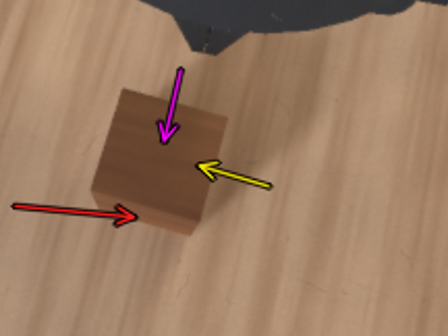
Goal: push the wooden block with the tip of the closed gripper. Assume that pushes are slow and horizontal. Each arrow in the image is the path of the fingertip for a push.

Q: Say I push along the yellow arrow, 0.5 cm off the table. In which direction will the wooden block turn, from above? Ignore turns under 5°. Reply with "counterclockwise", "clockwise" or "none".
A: counterclockwise
